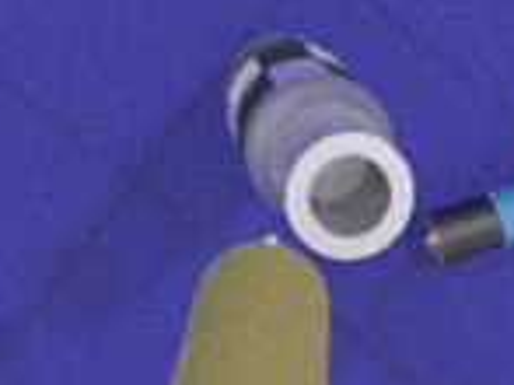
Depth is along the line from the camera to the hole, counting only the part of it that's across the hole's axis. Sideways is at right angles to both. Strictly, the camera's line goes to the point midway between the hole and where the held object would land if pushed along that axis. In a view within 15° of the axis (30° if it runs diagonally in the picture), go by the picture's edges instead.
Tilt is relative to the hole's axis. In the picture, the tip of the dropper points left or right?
right

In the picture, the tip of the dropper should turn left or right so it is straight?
left

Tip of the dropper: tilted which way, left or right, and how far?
9° to the right

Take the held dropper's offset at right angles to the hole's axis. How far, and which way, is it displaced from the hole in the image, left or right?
12.1 mm left

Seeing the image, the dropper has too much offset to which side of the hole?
The left
